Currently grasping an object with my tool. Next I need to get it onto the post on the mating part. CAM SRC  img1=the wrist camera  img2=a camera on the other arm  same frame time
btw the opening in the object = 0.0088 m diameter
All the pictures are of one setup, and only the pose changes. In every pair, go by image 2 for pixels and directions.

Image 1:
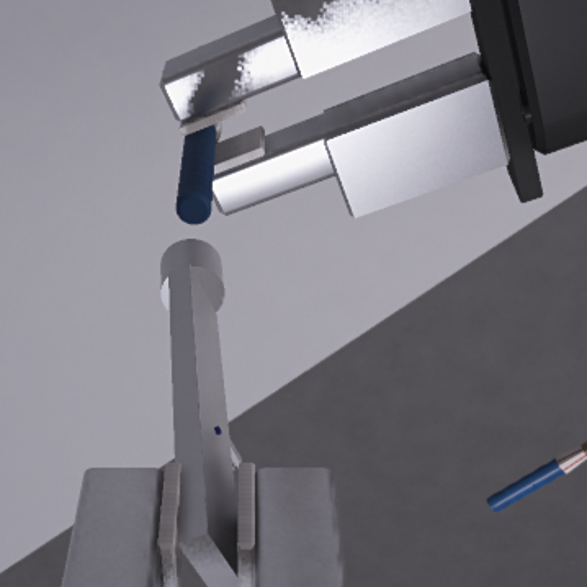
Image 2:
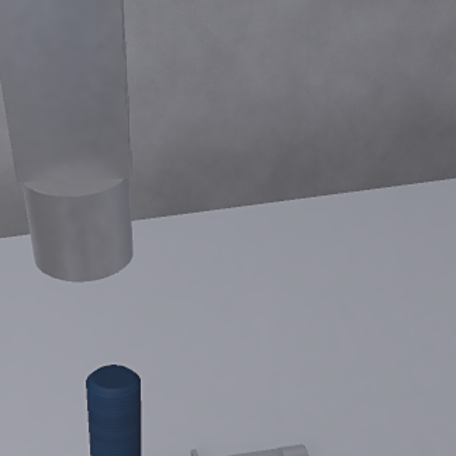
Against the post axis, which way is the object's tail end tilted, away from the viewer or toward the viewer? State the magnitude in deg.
4 deg toward
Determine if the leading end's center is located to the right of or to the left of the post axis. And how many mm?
3 mm left
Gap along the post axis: 18 mm

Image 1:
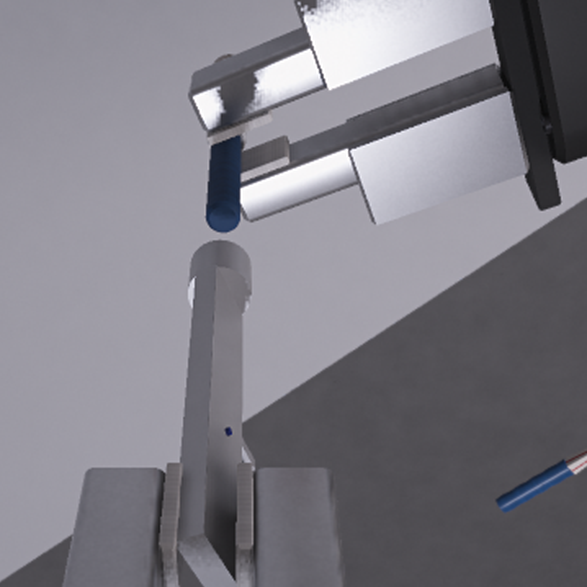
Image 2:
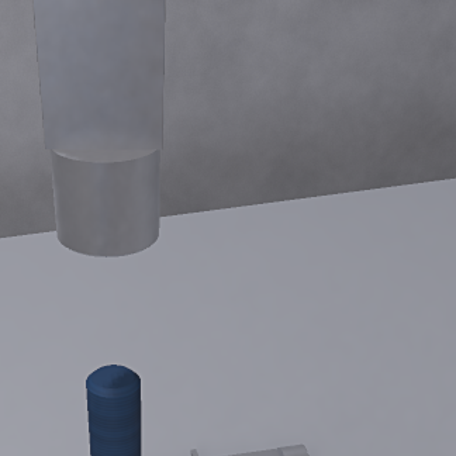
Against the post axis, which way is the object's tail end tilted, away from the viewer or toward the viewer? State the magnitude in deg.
0 deg
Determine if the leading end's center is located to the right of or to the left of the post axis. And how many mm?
0 mm
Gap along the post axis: 21 mm

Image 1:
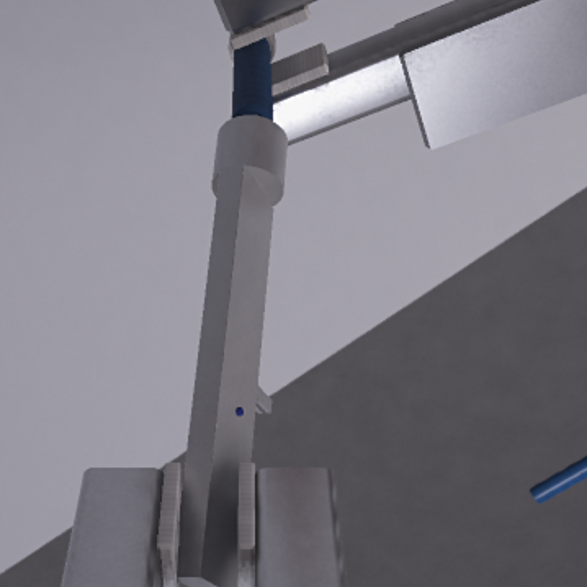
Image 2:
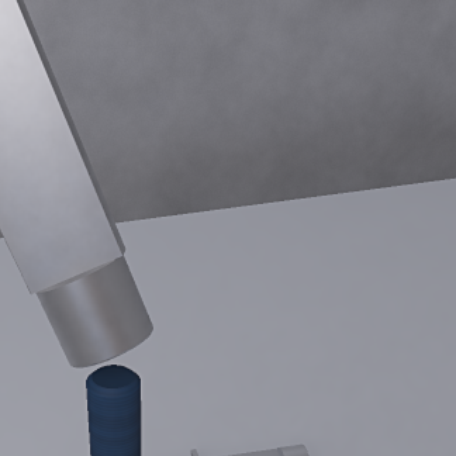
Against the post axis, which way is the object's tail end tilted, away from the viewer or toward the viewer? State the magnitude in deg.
17 deg away
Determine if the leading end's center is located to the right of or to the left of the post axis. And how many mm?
0 mm
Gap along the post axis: 5 mm
